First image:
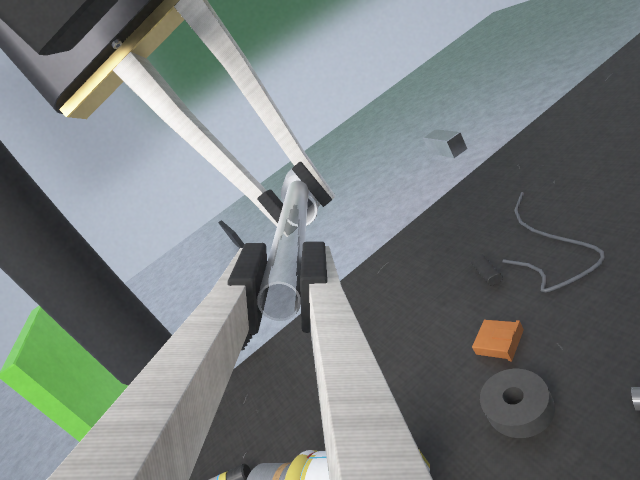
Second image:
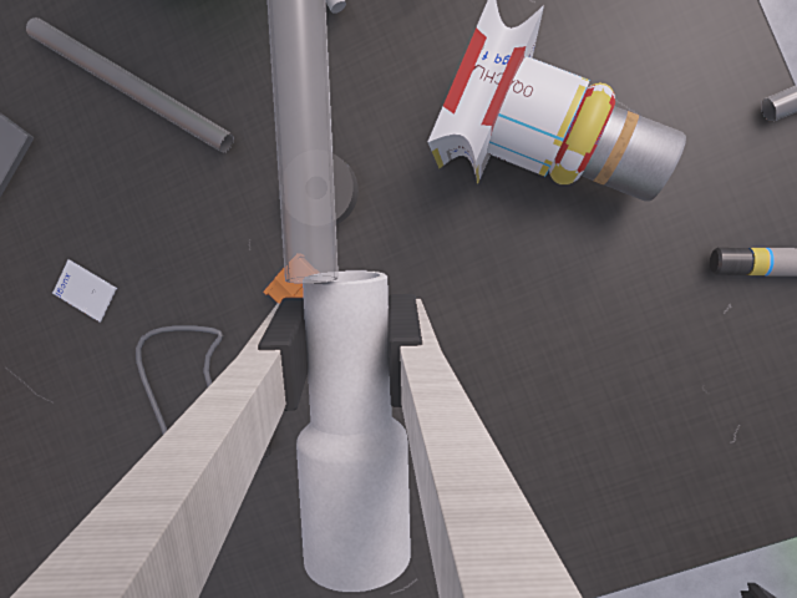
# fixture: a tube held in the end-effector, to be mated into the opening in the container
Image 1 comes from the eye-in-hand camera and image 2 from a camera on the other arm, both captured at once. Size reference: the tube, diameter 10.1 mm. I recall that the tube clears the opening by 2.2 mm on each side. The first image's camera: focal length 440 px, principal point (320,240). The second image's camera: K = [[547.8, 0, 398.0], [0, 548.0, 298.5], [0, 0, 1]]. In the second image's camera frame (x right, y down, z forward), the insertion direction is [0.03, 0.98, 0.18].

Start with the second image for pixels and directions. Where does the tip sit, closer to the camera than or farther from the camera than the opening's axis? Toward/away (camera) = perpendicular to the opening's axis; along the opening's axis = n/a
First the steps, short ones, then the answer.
The second image: tip at (311,279), opening at (345,276)
The first image: tip at (297,190), opening at (300,210)
Let g be the gap along the axis, d the offset away from the second image's camera, and s the offset to the right in the second image
s ≈ -6.6 mm
In the second image it looks -0.4 mm out along the axis: 0.99 g + 0.13 d = -0.4
In the first image it looks -2.2 mm across the axis (right is positive): 0.81 d - 0.58 s = -2.2
Solving: g = 0.6 mm, d = -7.4 mm
Final answer: closer
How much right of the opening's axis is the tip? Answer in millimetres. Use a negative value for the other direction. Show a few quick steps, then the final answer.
Tip at (311,279), opening at (345,276)
Gap along the axis ≈ 0.6 mm
Pushed straight in, it lands at (312,282)
Its miss has a component of 33.2 px left
Scale that way ≈ 5.06 px/mm
Offset = 33.2 / 5.06 = 6.6 mm
Final answer: -6.6
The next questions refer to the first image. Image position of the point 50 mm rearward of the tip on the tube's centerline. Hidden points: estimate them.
(293,220)
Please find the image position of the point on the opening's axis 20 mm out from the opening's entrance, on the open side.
(298,222)
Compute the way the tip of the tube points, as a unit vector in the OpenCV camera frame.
[-0.01, -0.32, 0.95]
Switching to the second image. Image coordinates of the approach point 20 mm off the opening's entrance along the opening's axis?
(340,177)
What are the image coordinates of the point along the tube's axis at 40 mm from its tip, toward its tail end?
(299,57)
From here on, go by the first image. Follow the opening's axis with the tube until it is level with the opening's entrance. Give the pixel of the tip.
(298,190)
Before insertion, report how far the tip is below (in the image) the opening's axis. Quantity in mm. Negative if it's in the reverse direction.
-9.8
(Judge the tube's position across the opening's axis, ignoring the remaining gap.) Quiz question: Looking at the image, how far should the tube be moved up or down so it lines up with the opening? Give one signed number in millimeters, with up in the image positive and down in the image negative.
-9.8 mm
